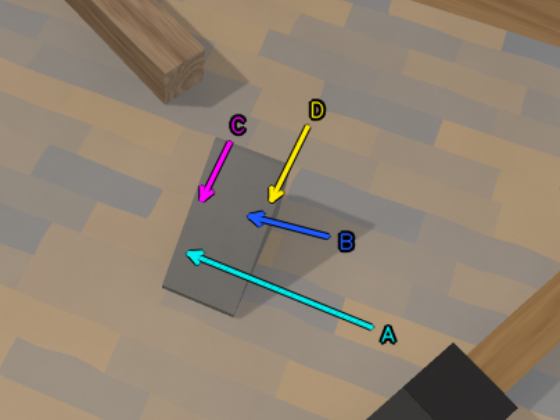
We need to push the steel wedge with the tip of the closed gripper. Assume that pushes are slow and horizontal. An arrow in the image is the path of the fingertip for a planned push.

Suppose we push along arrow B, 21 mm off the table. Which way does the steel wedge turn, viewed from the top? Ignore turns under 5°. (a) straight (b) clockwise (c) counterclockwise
a

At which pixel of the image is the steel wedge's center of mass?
[230, 219]
